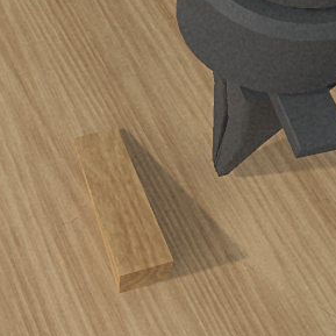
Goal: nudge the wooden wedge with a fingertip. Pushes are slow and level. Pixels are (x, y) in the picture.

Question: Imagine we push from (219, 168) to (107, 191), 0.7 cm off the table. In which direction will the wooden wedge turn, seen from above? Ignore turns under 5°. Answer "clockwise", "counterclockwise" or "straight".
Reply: counterclockwise
